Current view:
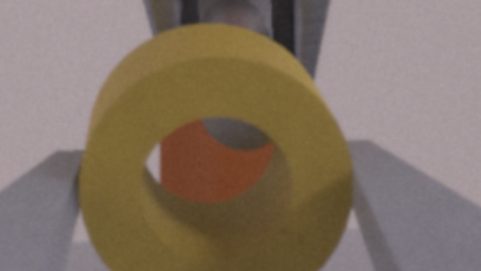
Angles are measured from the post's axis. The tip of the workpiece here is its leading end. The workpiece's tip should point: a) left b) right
b

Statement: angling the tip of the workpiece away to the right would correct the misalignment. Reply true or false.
true

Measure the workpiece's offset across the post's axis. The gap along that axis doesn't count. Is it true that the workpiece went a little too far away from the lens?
Yes

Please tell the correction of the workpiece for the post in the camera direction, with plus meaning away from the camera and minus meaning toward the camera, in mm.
-3 mm

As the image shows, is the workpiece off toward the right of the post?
No
